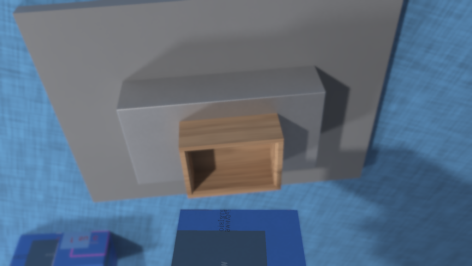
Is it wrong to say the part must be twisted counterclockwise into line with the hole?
No
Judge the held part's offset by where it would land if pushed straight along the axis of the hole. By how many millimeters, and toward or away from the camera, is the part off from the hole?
15.3 mm toward the camera.
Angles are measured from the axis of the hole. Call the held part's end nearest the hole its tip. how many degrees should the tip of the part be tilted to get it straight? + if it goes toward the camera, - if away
+6.7°
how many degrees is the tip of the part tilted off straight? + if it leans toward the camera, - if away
-6.7°
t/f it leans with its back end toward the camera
true
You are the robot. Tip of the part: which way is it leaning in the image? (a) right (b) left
a
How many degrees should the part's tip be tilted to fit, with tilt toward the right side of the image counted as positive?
-5.0°
